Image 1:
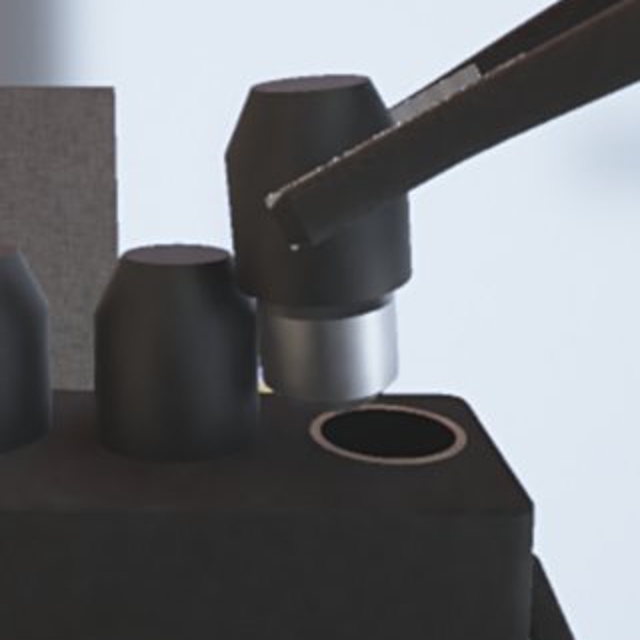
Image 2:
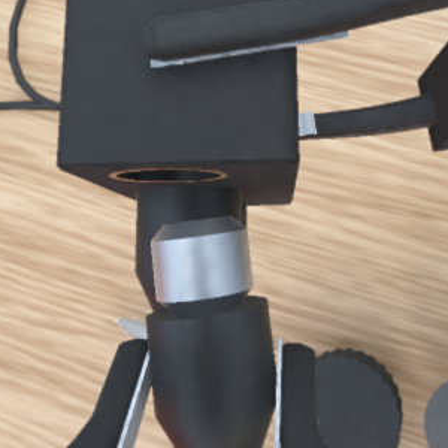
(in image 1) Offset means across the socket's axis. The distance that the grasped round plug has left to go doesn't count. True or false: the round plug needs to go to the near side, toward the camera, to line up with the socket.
False

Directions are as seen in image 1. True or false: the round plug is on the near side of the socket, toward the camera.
True

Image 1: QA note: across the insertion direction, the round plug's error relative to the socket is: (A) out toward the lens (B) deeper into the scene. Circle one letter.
A

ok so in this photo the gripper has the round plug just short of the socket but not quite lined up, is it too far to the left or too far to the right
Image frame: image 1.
too far to the left

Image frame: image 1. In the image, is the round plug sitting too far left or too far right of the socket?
Left

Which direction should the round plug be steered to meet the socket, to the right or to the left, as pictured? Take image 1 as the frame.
It should be steered to the right.

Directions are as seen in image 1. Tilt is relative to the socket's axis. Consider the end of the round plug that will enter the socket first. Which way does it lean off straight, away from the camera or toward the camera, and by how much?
Away from the camera, 7°

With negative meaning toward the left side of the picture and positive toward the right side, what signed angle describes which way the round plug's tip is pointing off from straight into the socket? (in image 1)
+4°
